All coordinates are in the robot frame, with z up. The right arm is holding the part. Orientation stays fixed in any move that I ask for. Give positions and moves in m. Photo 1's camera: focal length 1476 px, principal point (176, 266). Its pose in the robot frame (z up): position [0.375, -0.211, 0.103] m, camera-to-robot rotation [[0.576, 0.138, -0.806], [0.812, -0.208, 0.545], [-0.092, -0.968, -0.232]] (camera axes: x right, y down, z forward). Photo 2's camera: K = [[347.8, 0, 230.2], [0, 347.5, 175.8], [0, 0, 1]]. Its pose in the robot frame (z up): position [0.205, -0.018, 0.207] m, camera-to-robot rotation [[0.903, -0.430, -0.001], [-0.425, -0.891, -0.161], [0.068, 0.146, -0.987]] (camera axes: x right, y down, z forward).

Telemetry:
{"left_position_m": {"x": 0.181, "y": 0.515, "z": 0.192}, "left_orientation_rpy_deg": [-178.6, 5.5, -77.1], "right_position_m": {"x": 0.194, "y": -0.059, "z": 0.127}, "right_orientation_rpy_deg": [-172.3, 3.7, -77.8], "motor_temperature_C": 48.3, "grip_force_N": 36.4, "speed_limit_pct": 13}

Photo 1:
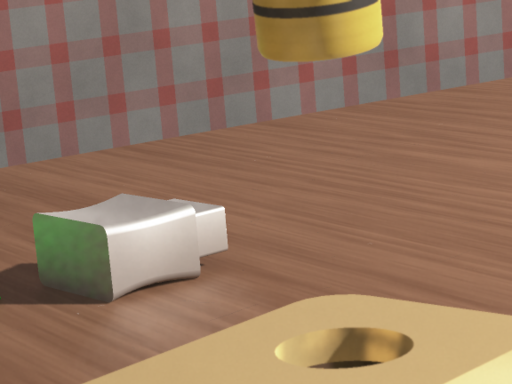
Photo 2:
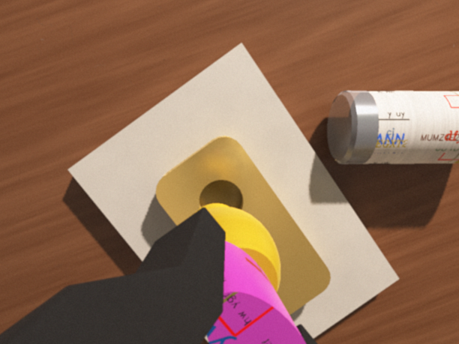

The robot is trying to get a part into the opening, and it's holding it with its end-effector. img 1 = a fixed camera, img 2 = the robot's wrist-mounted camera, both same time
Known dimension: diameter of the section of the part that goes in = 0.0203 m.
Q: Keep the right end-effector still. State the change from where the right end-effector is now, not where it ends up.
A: {"x": 0.000, "y": 0.000, "z": 0.000}
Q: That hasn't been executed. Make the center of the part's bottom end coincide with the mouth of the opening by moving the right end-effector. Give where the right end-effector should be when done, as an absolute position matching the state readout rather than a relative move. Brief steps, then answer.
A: Now at {"x": 0.194, "y": -0.059, "z": 0.127}
Move by {"x": 0.004, "y": -0.003, "z": -0.049}
x: 0.194 + 0.004 = 0.198
y: -0.059 - 0.003 = -0.062
z: 0.127 - 0.049 = 0.078
So: {"x": 0.198, "y": -0.062, "z": 0.078}
